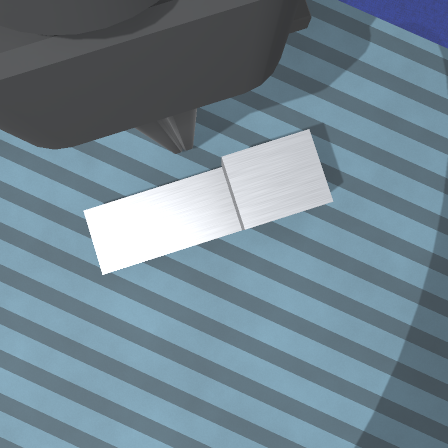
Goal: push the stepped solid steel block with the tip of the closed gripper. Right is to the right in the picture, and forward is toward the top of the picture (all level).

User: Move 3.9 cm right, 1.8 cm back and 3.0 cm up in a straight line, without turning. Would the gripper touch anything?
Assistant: Yes
